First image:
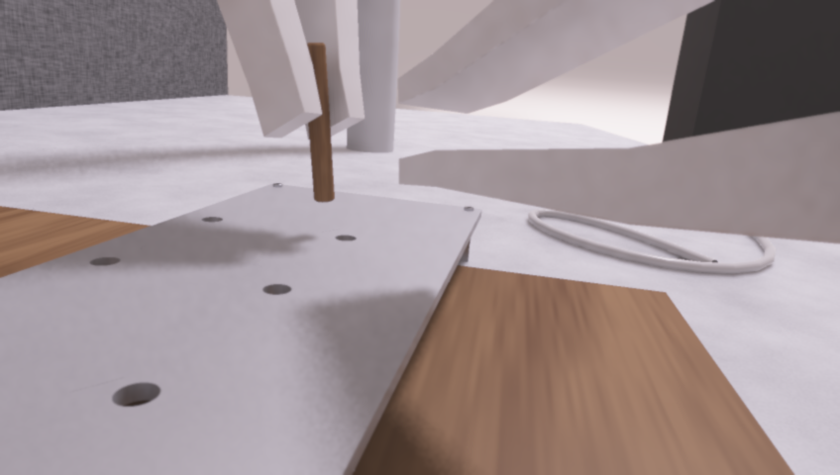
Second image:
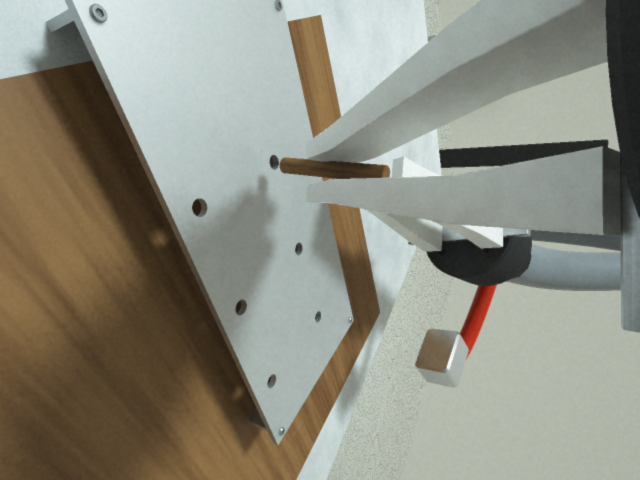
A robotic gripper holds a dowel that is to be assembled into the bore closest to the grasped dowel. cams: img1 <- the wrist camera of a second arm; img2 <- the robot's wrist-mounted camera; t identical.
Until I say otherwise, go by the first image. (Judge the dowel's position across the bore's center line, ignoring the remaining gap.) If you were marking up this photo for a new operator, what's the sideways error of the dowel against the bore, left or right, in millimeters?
Left, 7.8 mm

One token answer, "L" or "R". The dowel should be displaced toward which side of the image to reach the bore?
R

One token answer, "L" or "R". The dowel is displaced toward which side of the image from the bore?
L

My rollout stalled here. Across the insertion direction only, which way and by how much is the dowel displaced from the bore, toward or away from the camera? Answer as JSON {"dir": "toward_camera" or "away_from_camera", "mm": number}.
{"dir": "away_from_camera", "mm": 4.2}

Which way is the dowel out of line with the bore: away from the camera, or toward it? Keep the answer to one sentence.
It is out of line away from the camera.

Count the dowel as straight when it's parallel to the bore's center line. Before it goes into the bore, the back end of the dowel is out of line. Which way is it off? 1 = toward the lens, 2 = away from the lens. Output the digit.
1

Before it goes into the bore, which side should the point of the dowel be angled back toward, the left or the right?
It should be angled back toward the left.
